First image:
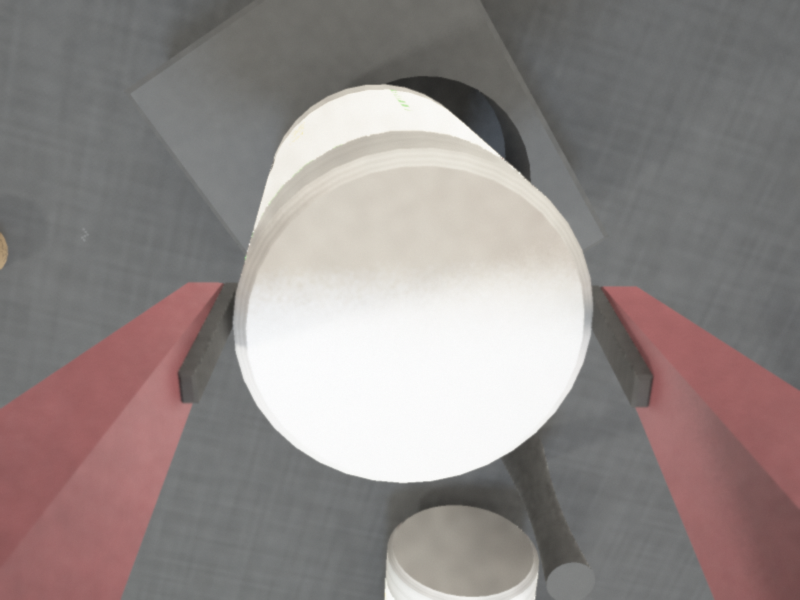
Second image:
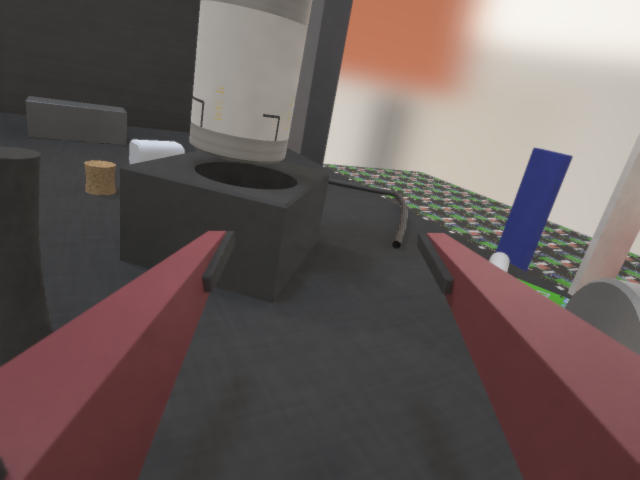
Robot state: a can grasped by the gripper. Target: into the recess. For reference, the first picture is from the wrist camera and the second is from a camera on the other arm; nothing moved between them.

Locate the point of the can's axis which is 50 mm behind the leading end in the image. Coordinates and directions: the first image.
(395, 257)
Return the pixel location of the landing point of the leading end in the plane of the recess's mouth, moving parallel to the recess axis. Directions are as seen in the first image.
(376, 185)
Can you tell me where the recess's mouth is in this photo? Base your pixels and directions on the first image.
(423, 188)
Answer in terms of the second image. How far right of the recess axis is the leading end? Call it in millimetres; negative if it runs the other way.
-6.4
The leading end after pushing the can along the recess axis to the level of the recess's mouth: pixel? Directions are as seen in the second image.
(236, 168)
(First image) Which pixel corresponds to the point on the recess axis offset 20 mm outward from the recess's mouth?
(430, 207)
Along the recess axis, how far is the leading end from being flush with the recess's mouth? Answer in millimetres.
9.9 mm
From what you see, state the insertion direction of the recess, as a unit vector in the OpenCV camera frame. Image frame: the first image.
[-0.06, -0.36, 0.93]
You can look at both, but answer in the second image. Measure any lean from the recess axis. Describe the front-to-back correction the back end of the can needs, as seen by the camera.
Leaning away from the camera
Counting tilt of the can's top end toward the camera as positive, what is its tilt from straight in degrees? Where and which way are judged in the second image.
2°
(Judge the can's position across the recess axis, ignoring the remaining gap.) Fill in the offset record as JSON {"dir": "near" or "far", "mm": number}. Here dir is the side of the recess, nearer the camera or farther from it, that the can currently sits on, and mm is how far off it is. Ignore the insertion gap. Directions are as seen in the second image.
{"dir": "far", "mm": 10.3}
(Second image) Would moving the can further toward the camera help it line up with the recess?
Yes
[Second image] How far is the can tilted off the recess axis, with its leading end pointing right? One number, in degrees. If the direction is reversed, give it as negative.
-1
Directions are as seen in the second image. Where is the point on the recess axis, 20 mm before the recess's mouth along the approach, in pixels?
(251, 138)
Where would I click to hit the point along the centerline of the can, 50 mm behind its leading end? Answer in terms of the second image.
(250, 56)
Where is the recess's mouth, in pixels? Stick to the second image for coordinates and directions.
(247, 174)
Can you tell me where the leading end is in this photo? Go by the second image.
(238, 151)
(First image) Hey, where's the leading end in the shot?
(377, 194)
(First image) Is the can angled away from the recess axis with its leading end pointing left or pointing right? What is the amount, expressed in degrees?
left, 2°
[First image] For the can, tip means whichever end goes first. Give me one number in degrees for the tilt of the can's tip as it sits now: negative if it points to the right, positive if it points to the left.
+2°
